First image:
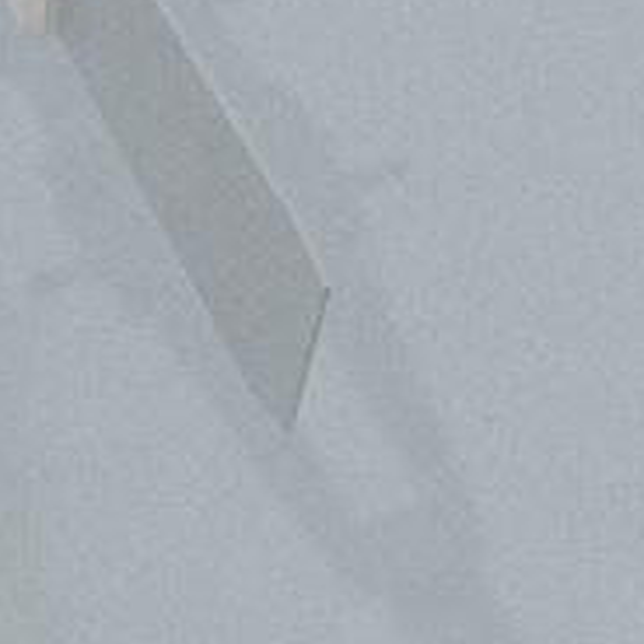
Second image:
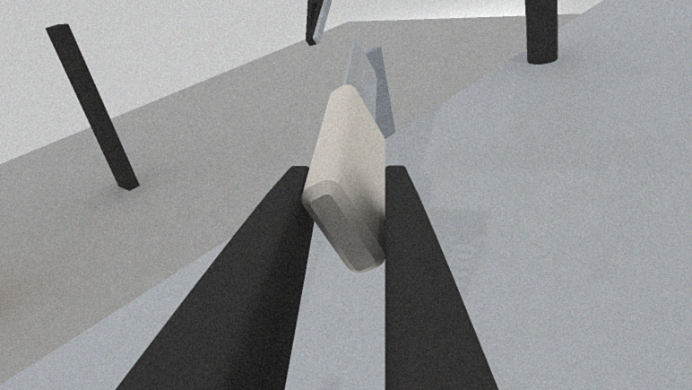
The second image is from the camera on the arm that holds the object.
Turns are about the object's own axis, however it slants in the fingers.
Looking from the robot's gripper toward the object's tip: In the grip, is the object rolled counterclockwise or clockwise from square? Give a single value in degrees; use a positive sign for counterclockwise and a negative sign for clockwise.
29
